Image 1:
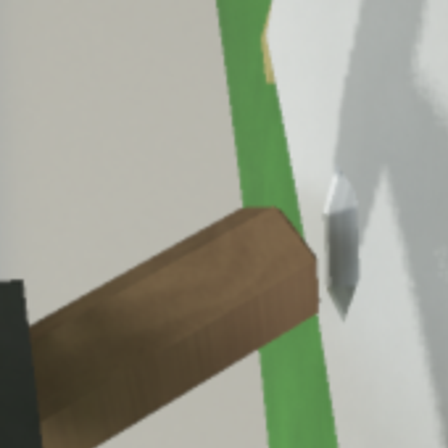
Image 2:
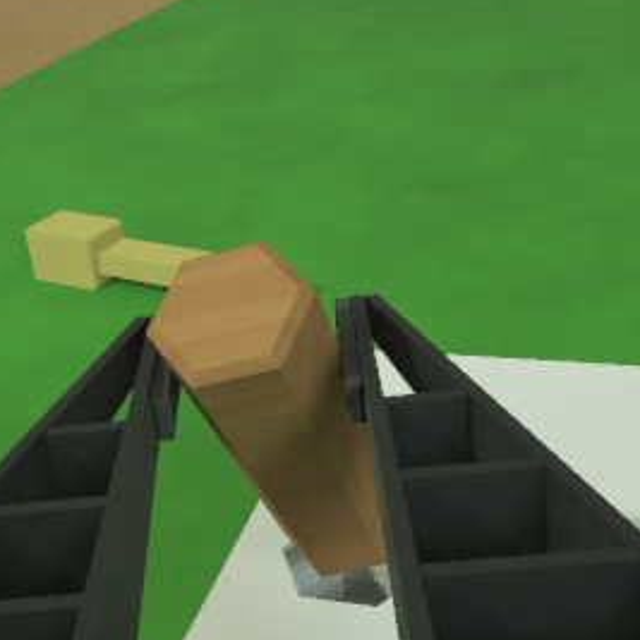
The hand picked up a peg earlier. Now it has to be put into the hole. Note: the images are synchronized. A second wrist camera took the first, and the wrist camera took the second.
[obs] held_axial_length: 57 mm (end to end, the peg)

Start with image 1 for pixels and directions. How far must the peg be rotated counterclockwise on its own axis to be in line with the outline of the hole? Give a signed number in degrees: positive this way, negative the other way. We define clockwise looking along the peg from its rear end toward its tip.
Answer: -19

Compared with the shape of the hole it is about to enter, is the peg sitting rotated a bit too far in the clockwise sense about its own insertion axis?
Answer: No

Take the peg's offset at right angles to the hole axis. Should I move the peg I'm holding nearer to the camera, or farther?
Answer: I should move it farther.

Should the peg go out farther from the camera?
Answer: Yes

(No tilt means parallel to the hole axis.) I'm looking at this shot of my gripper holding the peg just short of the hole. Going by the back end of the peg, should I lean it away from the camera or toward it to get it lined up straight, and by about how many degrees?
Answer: Away from the camera, 19°

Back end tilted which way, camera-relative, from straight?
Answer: Toward the camera.

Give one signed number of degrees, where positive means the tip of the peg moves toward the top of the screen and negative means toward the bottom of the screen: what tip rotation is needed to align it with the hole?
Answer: -26
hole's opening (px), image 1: [340, 243]
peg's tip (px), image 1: [286, 255]
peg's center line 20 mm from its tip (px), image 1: [169, 323]
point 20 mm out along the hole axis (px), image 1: [198, 244]
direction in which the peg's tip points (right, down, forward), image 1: [0.84, -0.49, 0.24]
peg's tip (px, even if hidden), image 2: [347, 520]
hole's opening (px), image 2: [355, 557]
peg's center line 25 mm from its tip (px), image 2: [303, 443]
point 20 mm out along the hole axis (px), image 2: [344, 439]
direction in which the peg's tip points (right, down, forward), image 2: [0.27, 0.54, 0.80]
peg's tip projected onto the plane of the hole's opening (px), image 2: [351, 565]
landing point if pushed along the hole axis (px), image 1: [342, 254]

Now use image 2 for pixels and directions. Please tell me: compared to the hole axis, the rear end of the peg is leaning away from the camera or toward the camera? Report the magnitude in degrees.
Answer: toward, 30°

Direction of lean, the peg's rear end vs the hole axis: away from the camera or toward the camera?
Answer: toward
